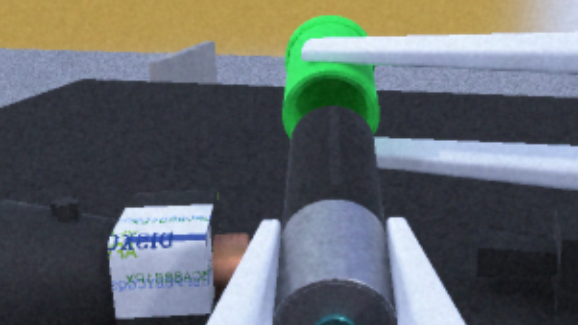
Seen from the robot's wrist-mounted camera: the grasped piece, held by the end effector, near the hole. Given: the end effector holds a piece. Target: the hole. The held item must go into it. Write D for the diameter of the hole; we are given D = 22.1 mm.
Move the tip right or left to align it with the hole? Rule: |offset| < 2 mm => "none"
none
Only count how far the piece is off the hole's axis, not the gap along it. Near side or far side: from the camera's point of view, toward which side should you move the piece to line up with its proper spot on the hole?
Far side
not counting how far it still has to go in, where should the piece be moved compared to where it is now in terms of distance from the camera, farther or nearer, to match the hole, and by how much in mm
farther, 7.4 mm
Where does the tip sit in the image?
[332, 143]
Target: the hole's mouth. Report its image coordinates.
[330, 115]
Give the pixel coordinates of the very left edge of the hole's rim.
[293, 116]
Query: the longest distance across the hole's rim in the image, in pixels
74
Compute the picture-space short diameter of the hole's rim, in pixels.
68
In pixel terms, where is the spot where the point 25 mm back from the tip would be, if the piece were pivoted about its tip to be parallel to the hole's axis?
[333, 194]
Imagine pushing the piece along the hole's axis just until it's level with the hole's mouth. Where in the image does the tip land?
[331, 92]
